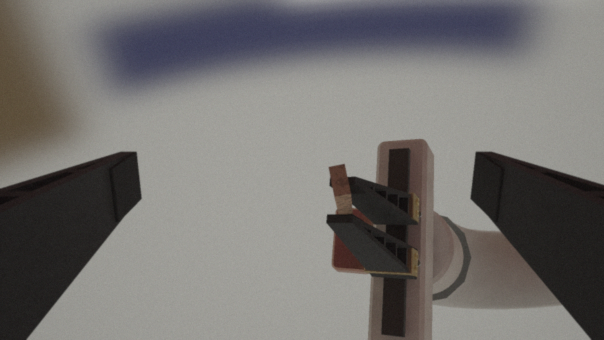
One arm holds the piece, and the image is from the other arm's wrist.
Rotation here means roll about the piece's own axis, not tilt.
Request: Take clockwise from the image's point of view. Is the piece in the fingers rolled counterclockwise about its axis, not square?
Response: yes
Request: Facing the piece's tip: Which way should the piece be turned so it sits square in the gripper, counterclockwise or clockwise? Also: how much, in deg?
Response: clockwise, 15 degrees
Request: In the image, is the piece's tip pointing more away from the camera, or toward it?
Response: toward
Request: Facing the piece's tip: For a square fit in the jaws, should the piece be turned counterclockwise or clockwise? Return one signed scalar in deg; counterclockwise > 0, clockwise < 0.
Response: -15
